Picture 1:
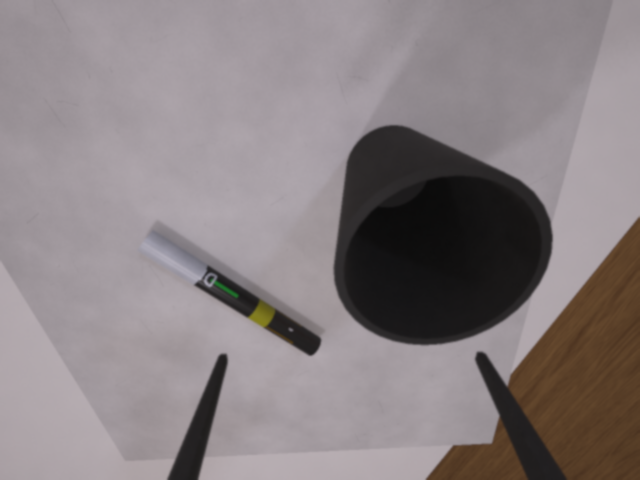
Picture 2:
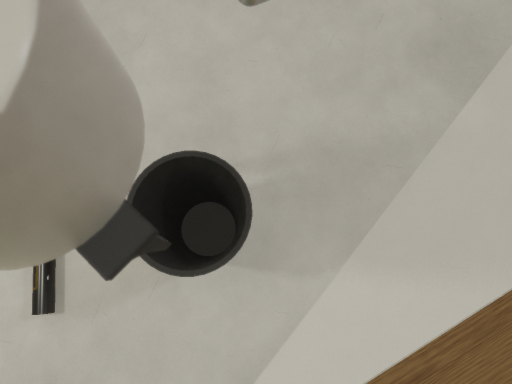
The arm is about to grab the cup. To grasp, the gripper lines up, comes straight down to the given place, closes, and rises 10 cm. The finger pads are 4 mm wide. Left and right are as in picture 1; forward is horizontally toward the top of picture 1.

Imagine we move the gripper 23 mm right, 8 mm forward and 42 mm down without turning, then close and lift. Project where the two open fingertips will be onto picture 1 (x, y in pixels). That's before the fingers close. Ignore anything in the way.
[303, 262] and [496, 261]

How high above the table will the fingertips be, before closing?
81 mm

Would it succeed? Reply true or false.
false
